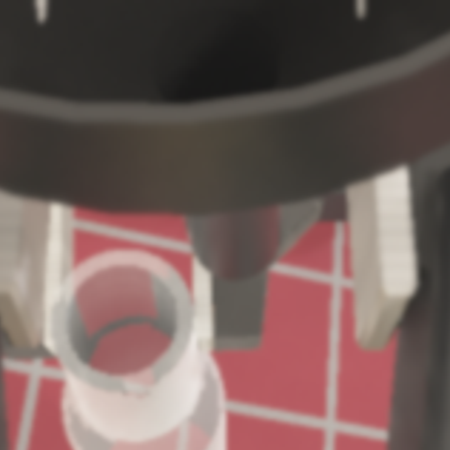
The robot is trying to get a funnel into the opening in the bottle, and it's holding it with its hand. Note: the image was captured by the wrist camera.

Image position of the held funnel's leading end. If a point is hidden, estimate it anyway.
(235, 237)
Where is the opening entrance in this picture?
(122, 318)
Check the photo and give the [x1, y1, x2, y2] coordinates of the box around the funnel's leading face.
[190, 196, 279, 280]
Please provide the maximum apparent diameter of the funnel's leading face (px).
89 px
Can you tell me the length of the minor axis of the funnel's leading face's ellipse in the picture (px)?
84 px
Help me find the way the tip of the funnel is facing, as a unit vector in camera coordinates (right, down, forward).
[0.05, 0.53, 0.85]
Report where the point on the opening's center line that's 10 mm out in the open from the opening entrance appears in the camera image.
(115, 294)
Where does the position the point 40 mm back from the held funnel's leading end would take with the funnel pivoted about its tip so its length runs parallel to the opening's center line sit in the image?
(236, 61)
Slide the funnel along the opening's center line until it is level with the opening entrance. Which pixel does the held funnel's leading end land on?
(234, 317)
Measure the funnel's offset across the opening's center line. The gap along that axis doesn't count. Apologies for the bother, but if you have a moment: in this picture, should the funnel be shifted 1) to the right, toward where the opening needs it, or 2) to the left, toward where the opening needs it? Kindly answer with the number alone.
2
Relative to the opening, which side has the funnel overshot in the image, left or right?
Right
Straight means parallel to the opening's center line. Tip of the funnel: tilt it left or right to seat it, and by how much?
Left by 2°
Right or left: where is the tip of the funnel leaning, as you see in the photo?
right
